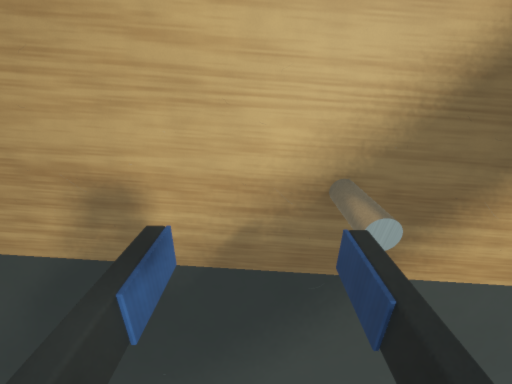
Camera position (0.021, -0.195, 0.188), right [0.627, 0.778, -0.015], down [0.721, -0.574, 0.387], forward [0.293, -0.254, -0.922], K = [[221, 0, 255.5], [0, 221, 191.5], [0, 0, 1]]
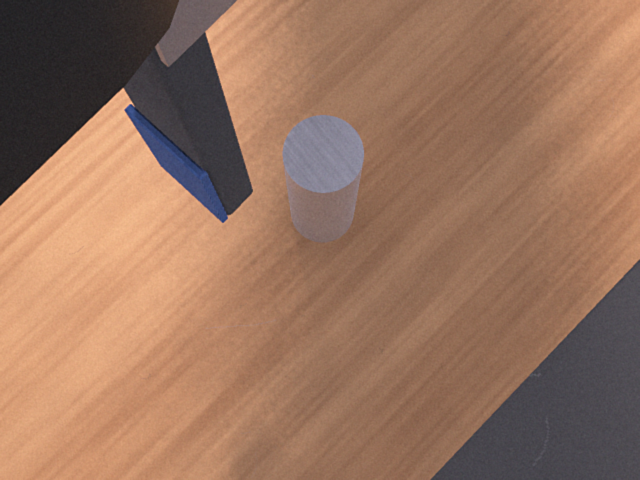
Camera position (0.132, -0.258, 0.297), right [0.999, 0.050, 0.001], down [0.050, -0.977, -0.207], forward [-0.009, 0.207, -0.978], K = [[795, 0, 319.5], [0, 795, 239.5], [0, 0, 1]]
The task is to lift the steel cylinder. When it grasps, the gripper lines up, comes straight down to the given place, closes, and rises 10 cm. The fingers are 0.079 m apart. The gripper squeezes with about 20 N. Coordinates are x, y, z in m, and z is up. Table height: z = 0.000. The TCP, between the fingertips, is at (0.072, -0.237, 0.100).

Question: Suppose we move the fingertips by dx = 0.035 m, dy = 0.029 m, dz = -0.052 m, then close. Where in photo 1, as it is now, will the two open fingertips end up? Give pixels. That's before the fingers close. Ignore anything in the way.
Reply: (264, 211) and (376, 214)

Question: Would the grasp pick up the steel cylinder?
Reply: No
